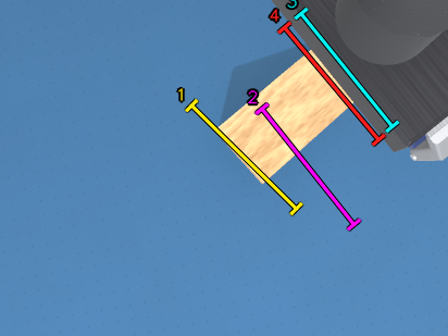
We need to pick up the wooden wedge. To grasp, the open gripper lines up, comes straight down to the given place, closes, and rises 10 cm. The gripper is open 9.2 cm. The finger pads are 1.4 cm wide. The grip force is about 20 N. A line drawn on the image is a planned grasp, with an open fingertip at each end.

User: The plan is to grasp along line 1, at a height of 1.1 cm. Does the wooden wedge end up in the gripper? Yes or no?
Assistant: Yes
